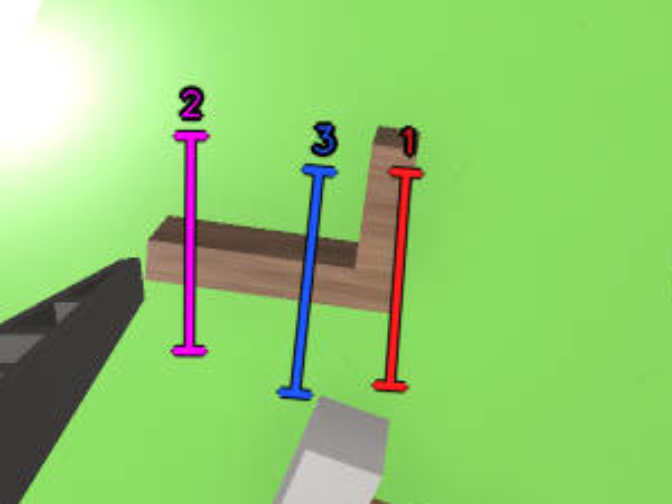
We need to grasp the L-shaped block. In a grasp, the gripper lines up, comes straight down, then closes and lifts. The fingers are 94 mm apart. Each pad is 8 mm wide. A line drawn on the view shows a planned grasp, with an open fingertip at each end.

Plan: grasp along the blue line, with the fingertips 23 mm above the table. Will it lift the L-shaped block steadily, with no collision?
No
